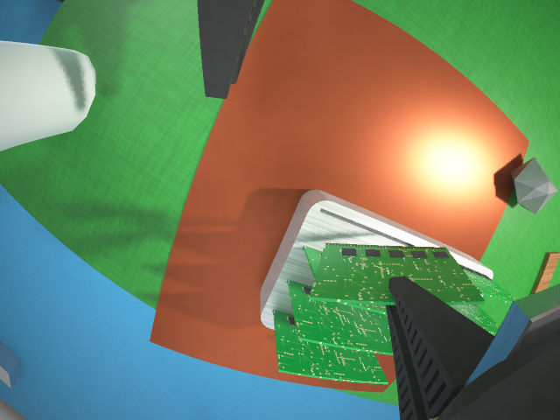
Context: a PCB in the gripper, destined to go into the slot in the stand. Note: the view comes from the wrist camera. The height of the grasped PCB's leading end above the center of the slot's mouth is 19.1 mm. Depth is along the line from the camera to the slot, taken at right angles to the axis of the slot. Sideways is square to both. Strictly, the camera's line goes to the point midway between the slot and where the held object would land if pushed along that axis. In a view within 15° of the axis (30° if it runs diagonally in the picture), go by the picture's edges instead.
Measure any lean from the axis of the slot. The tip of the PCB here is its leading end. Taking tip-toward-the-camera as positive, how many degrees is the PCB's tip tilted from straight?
-15 degrees
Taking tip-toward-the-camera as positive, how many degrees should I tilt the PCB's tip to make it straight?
15 degrees
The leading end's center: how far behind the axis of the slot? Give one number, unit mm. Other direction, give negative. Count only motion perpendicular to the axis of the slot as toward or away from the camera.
4.9
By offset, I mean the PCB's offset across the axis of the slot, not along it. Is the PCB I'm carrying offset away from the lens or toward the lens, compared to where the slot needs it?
It's offset away from the lens.
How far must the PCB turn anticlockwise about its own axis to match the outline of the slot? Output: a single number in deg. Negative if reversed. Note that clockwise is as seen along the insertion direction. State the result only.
-24
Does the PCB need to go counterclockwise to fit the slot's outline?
No
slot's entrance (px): (372, 230)
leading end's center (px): (387, 246)
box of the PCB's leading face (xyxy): [327, 242, 443, 249]
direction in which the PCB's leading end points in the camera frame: [0.26, -0.25, 0.93]
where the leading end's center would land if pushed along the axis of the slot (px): (375, 235)
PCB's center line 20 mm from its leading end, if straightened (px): (401, 260)
